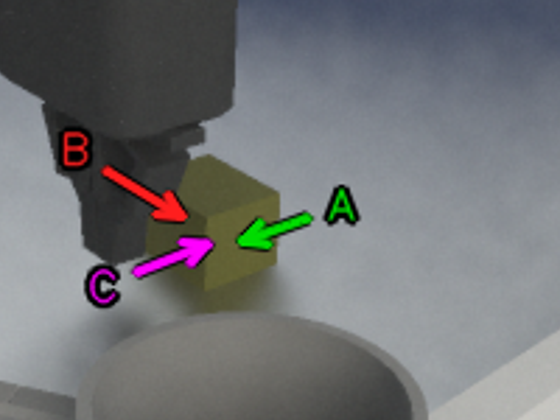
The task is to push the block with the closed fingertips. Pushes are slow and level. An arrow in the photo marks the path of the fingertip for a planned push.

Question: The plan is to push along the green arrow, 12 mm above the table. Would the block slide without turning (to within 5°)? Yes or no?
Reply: No
